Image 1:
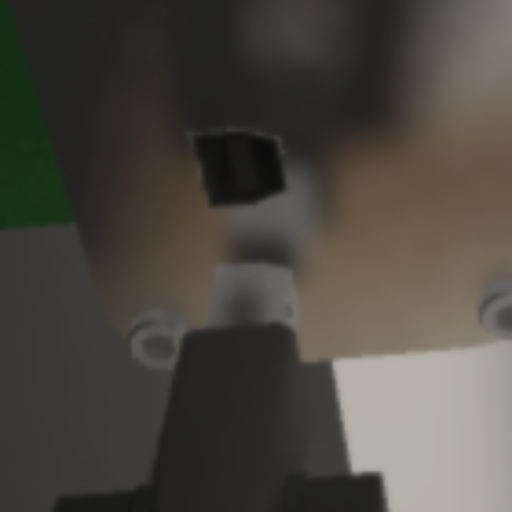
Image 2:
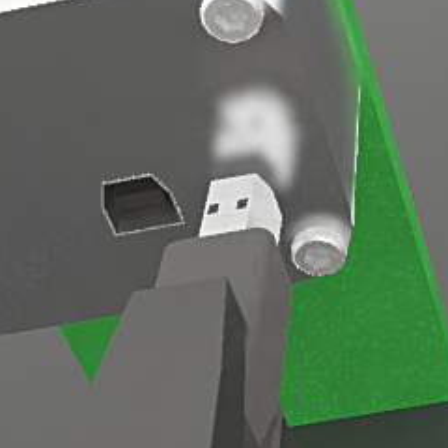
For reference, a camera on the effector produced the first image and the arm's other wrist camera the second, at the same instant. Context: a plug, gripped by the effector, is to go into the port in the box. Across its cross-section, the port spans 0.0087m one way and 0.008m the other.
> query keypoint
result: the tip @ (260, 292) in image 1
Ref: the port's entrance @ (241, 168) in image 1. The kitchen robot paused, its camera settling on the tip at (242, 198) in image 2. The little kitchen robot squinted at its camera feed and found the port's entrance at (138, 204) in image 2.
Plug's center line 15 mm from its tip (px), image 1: (244, 395)
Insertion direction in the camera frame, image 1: [-0.02, -0.54, 0.84]
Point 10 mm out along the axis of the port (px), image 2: (122, 259)
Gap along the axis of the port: 2 mm
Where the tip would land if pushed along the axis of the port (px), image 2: (244, 186)
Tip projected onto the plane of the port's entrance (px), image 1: (262, 277)
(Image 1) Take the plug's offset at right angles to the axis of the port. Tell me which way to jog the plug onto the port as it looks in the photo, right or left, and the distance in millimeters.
Left, 4 millimeters
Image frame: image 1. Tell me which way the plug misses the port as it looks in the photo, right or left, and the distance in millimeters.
Right, 4 millimeters
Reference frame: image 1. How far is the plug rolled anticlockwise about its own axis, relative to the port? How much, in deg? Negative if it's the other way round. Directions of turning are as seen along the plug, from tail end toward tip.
0
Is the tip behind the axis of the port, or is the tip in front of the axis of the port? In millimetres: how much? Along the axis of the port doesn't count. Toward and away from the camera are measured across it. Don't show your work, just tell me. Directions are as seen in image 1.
Behind, 13 mm
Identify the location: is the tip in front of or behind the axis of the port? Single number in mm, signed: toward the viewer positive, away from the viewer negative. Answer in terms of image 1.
-13
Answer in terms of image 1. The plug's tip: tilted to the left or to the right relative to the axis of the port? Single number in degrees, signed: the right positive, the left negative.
-1
